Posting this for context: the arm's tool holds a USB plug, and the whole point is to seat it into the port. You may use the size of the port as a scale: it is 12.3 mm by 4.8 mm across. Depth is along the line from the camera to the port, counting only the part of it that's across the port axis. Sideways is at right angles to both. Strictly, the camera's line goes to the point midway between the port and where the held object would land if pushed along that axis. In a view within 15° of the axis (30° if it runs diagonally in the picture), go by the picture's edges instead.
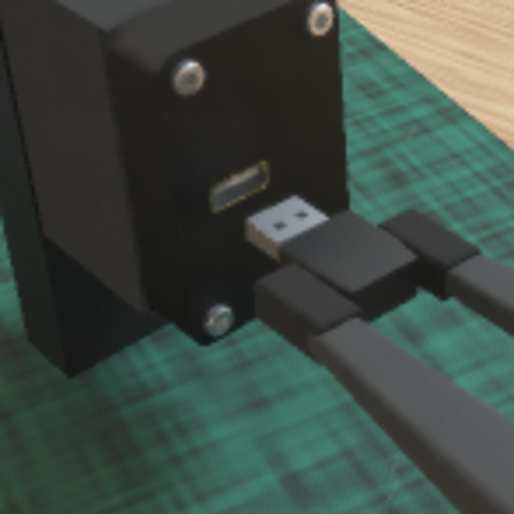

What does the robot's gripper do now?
Tilt the USB plug's tail end 2 degrees towards the camera, pivoting on its leading end. Turn it 4 degrees counterclockwise, as seen from its tail end. Shift the USB plug 0.14 cm up in the image and 0.25 cm towards the camera. Then push it straight in.
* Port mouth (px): (239, 186)
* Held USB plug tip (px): (270, 216)
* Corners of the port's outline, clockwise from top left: (211, 189), (264, 163), (266, 184), (214, 210)
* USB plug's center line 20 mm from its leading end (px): (343, 266)
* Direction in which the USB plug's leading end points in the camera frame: [-0.67, -0.40, 0.63]
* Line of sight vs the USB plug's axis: 51 degrees
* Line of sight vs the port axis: 47 degrees
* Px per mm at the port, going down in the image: 5.4
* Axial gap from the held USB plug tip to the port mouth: 0.84 cm
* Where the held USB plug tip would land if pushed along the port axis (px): (242, 198)
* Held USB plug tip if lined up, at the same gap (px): (267, 205)
